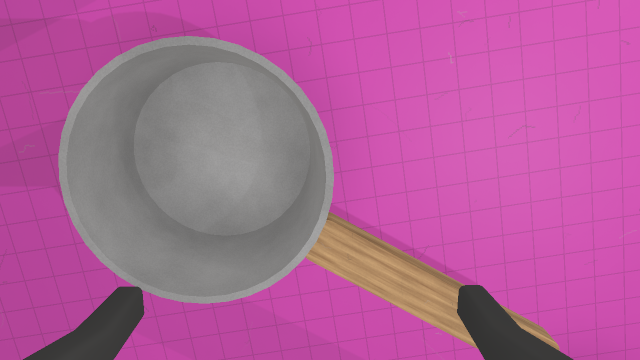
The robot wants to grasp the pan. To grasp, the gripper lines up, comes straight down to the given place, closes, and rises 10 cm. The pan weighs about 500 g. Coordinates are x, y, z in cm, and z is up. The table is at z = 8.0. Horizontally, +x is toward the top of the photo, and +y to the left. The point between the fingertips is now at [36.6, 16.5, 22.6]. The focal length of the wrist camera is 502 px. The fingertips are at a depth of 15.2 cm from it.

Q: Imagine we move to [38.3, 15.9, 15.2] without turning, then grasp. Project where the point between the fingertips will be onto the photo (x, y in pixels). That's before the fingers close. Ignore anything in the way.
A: [318, 189]

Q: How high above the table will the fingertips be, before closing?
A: 7.2 cm

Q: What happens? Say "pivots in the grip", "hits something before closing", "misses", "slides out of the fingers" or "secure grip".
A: misses

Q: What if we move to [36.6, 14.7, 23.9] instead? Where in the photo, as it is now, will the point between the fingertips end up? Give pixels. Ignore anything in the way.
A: [367, 324]

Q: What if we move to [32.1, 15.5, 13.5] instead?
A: [326, 301]

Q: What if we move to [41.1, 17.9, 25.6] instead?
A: [234, 181]

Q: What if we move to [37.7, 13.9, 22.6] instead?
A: [390, 268]

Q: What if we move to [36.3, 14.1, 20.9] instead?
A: [375, 287]

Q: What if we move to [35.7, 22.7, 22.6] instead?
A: [100, 331]
